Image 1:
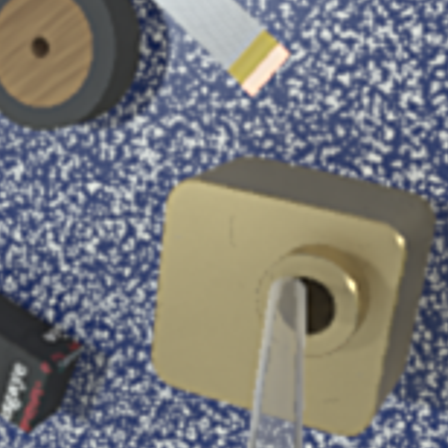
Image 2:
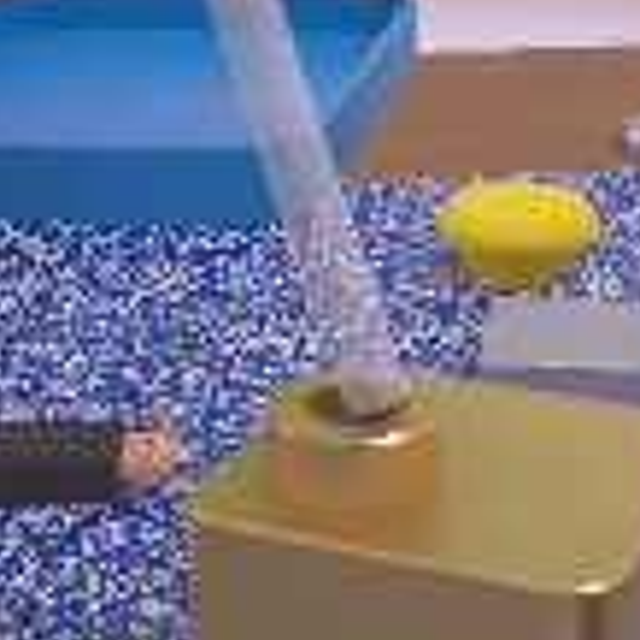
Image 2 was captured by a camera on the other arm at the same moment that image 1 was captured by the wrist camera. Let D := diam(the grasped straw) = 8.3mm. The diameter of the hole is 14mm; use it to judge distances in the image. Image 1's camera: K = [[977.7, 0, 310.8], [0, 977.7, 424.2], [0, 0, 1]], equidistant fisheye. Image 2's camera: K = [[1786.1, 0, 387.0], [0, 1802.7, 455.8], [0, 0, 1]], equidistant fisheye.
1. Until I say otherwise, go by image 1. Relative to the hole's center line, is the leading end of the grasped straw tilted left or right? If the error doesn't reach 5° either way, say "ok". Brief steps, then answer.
Leading end at [287, 294]
50 mm back along its center line: [280, 376]
If it were straight, that would be at [196, 373]
The difference has a component of 80.0 px right
At about 5.22 px/mm, that's 80.0 / 5.22 = 15.3 mm
Its rear end leans asin(15.3 / 50) = 18° that way, so its leading end points left
Final answer: Left

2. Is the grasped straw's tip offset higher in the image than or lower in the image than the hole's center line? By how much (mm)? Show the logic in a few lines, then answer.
Leading end at [287, 294], hole at [306, 306]
Gap along the axis ≈ 1.9 mm
Pushed straight in, it lands at [290, 292]
Its miss has a component of 12.8 px up in the image
Scale that way ≈ 4.19 px/mm
Offset = 12.8 / 4.19 = 3.1 mm
Final answer: Higher, 3.1 mm

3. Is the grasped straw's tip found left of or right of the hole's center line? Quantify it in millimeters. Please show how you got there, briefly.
Leading end at [287, 294], hole at [306, 306]
Gap along the axis ≈ 1.9 mm
Pushed straight in, it lands at [290, 292]
Its miss has a component of 16.2 px left
Scale that way ≈ 4.2 px/mm
Offset = 16.2 / 4.2 = 3.9 mm
Final answer: Left, 3.9 mm
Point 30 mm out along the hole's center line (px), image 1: [259, 350]
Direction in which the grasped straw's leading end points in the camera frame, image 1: [0.00, -0.41, 0.91]
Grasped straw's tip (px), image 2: [378, 401]
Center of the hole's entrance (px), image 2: [355, 402]
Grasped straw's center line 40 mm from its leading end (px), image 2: [279, 108]
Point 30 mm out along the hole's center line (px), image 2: [352, 182]
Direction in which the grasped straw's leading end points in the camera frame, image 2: [0.30, 0.89, 0.34]
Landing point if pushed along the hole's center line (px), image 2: [378, 414]
